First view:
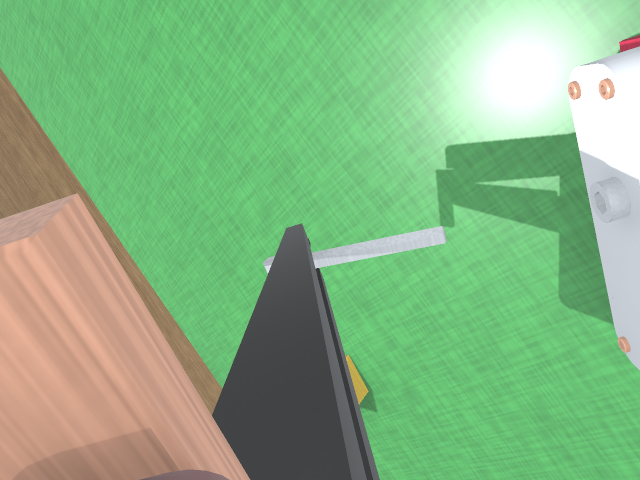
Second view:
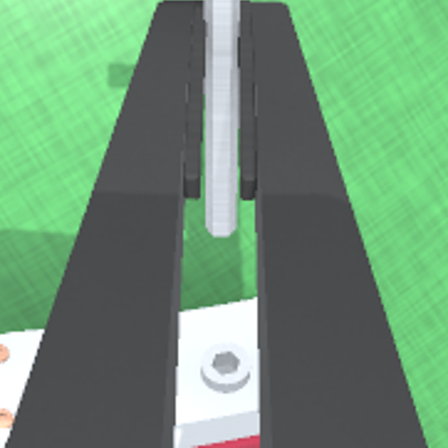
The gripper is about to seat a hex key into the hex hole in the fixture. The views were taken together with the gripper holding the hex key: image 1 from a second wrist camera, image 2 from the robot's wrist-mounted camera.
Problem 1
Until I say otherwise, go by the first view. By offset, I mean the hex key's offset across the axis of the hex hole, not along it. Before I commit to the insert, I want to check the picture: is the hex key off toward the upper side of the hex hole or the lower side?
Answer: It's off toward the upper side in the picture.

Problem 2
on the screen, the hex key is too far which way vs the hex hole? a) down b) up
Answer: b

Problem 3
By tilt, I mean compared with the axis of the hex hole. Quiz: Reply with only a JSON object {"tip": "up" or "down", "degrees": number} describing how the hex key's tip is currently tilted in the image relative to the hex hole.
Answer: {"tip": "down", "degrees": 6}

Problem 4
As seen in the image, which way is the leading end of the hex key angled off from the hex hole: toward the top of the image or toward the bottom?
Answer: bottom

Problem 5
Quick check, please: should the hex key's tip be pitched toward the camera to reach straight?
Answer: No

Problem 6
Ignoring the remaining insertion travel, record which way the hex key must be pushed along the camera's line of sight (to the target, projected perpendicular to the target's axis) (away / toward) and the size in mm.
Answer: Toward, 8.2 mm

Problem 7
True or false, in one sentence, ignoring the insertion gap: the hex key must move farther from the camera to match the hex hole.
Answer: False, it must not move farther from the camera.

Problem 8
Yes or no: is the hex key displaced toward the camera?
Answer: No
